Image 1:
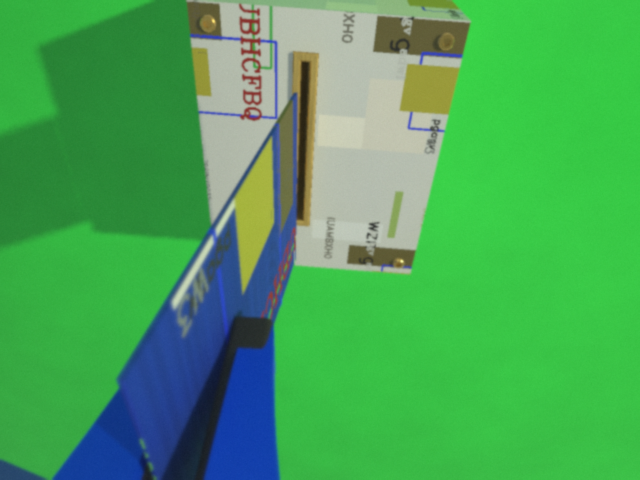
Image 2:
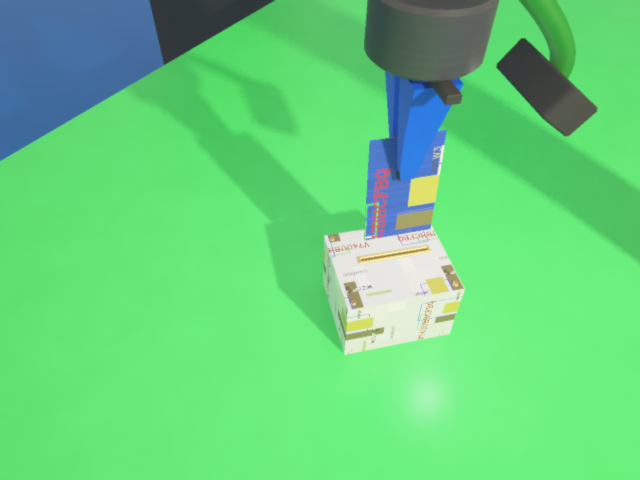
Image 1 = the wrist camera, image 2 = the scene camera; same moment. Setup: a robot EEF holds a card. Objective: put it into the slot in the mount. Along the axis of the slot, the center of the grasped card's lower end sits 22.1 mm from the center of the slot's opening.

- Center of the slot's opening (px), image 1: [302, 150]
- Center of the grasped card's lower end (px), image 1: [295, 186]
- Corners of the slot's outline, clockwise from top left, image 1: [300, 61], [310, 62], [303, 221], [295, 220]
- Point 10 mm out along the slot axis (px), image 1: [299, 165]
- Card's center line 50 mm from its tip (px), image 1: [243, 312]
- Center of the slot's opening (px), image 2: [394, 253]
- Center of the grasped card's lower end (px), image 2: [397, 234]
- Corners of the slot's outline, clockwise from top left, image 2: [360, 258], [426, 247], [427, 249], [361, 260]
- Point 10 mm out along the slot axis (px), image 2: [395, 245]
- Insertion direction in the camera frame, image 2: [-0.01, 0.68, 0.73]
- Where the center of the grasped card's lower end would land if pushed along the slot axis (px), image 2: [394, 253]
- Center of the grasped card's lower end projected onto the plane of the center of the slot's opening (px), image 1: [302, 151]
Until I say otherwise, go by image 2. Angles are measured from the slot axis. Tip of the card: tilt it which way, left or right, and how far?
2° to the left
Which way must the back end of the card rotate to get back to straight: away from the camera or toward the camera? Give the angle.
Toward the camera, 6°
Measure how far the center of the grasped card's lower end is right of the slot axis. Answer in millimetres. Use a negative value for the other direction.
0
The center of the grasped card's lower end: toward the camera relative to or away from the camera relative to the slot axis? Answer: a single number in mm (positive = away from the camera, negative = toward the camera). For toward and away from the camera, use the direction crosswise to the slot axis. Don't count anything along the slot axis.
0
